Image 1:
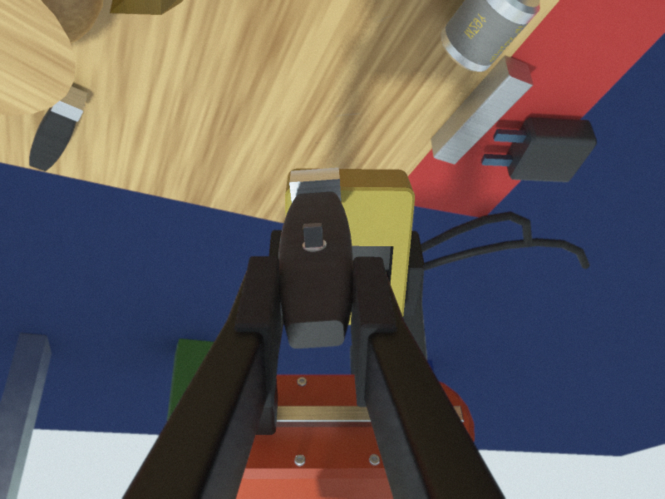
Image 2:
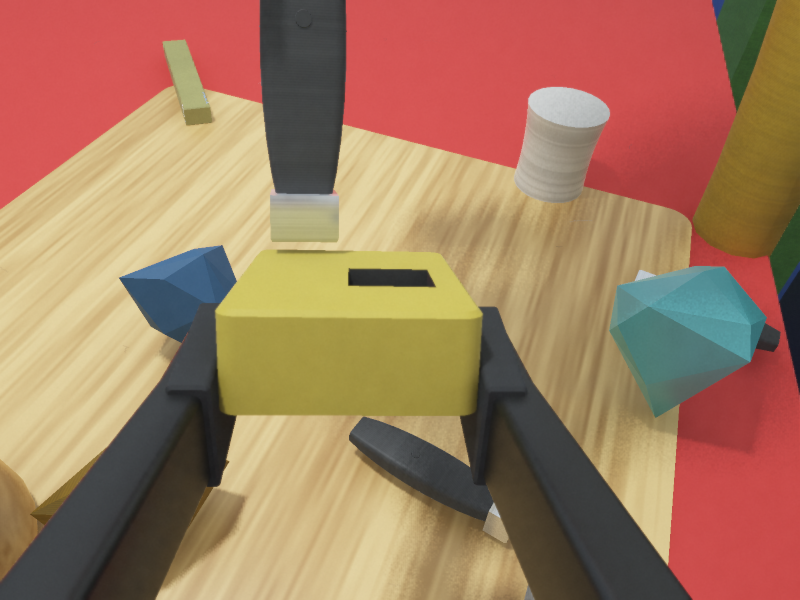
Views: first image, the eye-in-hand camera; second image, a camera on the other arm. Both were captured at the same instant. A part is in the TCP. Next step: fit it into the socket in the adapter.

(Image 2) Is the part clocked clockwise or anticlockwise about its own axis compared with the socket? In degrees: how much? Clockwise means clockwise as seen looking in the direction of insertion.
anticlockwise, 5.0°
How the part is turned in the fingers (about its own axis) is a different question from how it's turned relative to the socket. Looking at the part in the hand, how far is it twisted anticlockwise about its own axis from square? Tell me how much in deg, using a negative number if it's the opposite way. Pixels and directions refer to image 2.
+5.0
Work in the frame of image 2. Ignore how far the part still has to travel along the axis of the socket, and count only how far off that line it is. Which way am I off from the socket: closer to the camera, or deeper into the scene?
Deeper into the scene.
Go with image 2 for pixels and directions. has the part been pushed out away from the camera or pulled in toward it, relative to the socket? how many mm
pushed out away from the camera, 27.4 mm
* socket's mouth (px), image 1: (369, 266)
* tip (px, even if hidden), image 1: (316, 190)
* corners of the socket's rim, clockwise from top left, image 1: (346, 245), (393, 246), (390, 285), (345, 285)
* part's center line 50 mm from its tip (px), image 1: (316, 280)
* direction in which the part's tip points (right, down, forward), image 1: [-0.02, -0.49, 0.87]
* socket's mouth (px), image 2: (390, 277)
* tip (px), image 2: (304, 237)
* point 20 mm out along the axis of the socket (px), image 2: (393, 162)
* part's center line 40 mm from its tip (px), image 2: (303, 37)
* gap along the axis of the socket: 2.6 mm
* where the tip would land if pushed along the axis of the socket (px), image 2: (304, 249)
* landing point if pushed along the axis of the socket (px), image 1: (316, 187)
